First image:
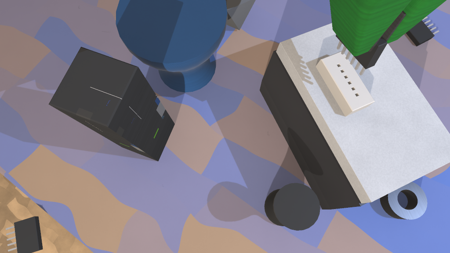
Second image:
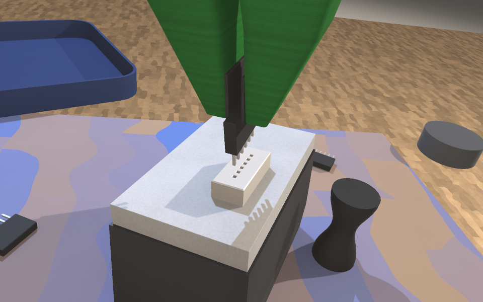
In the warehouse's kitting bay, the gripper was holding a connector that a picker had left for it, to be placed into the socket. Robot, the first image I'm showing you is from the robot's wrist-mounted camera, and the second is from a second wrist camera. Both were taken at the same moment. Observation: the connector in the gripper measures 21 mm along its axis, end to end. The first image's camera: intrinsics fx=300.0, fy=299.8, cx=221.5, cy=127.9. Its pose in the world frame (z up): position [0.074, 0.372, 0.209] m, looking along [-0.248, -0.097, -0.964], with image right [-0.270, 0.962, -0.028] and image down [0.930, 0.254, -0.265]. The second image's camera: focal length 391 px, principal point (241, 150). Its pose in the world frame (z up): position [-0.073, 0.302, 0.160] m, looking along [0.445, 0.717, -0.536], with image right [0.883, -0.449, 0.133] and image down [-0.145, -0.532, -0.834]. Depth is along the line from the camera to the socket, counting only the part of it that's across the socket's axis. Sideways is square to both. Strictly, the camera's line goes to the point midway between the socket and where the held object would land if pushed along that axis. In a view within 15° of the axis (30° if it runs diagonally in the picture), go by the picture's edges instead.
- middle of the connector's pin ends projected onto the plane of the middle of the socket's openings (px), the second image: (242, 173)
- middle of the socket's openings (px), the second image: (243, 165)
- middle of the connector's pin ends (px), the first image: (349, 61)
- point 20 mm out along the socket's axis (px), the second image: (245, 121)
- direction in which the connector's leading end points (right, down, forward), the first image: [0.05, 0.48, 0.88]
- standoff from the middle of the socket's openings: 11 mm

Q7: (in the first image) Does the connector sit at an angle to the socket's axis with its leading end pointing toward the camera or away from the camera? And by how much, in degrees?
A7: toward, 4°
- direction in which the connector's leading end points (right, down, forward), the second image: [0.02, 0.73, 0.68]
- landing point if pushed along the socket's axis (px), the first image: (339, 72)
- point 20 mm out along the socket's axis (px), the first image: (368, 58)
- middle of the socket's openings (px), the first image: (347, 79)

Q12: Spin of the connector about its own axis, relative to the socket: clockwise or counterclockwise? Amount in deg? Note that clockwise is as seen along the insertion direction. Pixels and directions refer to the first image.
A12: 0°
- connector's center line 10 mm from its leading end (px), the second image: (243, 129)

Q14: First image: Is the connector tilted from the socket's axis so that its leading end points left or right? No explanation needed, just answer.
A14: right
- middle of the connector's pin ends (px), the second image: (243, 149)
